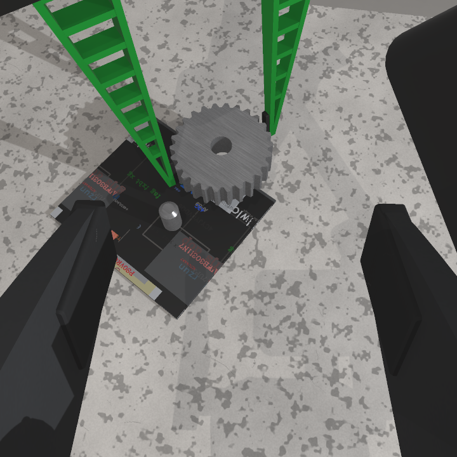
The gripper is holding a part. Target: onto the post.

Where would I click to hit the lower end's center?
(222, 161)
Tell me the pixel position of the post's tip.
(168, 208)
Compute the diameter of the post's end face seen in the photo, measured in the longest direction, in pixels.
12 px
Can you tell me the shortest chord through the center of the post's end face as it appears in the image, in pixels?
11 px
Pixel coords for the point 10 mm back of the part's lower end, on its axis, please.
(221, 151)
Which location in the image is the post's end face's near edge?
(168, 214)
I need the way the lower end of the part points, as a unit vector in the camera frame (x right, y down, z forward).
[0.03, 0.37, 0.93]
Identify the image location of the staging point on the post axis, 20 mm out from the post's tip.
(162, 190)
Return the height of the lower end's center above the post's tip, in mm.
2.3 mm
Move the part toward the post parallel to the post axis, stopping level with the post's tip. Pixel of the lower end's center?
(222, 163)
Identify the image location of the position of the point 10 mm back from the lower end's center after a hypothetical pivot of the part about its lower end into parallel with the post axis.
(221, 150)
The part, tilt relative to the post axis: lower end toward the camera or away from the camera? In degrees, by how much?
0°
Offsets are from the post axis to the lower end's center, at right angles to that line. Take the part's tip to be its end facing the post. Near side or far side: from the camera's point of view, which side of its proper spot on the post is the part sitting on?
Far side
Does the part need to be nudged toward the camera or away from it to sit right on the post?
Toward it
